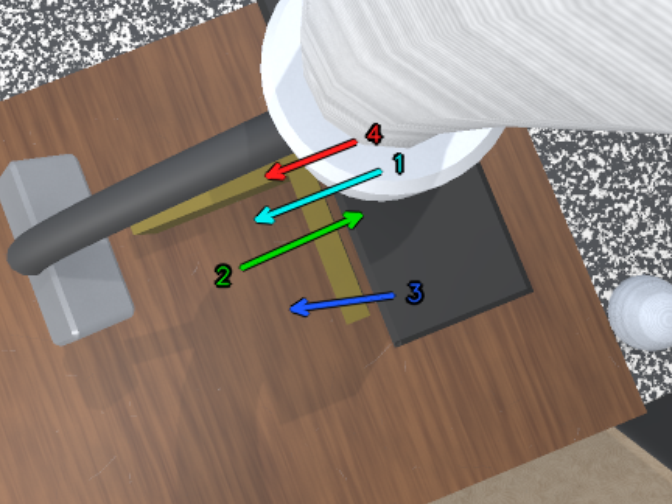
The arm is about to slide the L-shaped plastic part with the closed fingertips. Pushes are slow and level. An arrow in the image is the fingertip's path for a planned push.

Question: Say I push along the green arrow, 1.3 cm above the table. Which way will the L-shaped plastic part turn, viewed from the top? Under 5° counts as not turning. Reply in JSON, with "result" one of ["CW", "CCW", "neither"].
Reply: {"result": "CCW"}
